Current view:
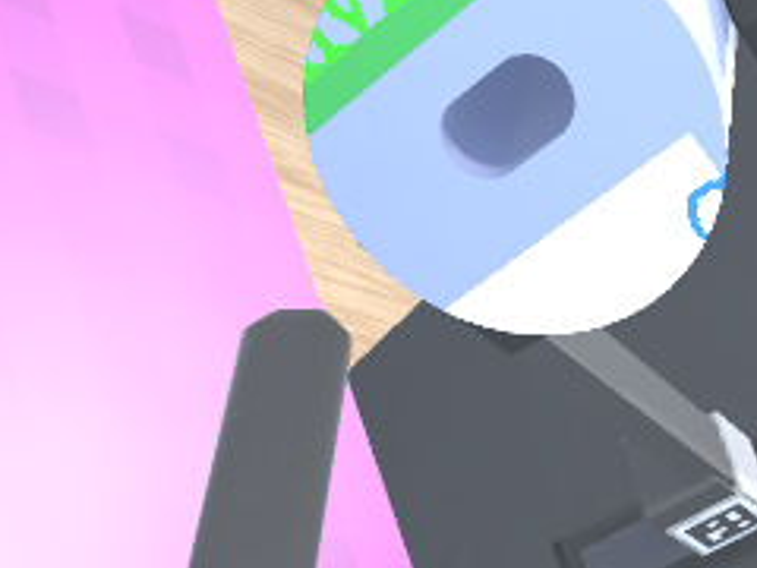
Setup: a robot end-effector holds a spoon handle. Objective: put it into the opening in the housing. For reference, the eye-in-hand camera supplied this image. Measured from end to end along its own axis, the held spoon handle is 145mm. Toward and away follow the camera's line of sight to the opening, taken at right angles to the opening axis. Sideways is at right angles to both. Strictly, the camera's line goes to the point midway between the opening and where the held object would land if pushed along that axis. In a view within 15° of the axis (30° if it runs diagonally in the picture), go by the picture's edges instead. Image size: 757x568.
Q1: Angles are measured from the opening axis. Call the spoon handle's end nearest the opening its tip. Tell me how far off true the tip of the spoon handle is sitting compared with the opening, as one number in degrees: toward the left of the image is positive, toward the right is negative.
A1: 6.2°
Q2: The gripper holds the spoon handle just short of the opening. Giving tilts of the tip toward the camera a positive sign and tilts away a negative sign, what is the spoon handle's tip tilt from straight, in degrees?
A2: +2.8°
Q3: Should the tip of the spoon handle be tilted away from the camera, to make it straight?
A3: Yes
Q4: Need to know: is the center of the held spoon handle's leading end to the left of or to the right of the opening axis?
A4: left
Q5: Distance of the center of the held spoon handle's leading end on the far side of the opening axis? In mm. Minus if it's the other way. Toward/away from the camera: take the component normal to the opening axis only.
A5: 29.7
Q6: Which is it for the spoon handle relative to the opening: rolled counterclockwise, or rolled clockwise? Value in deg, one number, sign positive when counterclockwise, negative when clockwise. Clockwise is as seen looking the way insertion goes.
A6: -35.0
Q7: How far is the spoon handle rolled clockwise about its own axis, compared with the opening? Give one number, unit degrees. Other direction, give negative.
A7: 35.0
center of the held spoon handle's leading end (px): [300, 321]
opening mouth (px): [507, 118]
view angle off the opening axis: 24.7°
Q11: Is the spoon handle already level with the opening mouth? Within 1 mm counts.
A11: no
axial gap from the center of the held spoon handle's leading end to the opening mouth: 7.5 mm
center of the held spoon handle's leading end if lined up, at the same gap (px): [498, 148]
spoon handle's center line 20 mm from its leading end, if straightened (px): [261, 416]
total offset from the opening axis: 32.4 mm
